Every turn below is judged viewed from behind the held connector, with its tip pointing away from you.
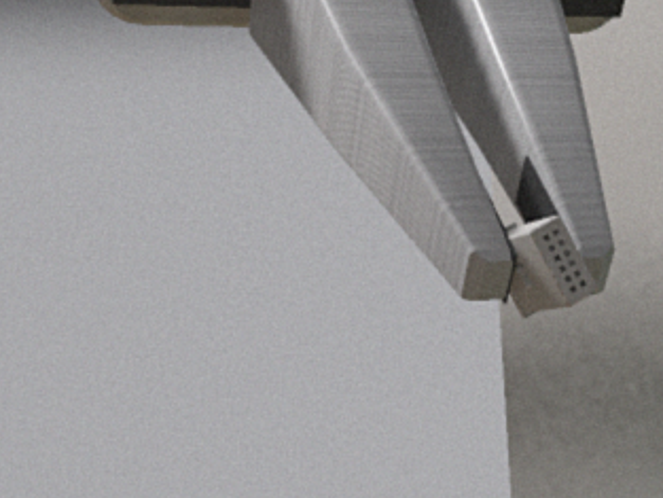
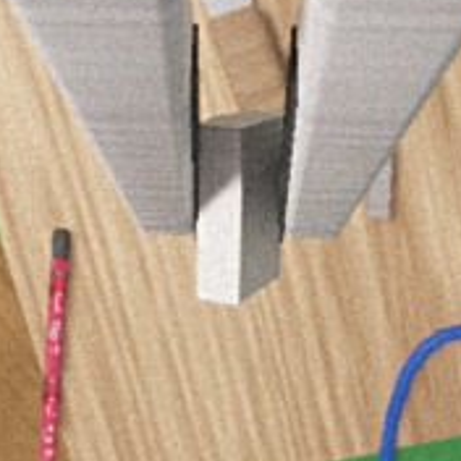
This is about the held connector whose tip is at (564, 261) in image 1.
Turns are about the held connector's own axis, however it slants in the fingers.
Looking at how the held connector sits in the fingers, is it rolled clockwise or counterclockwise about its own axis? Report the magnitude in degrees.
clockwise, 26°
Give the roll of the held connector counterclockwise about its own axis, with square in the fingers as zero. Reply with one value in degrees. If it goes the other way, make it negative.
-26
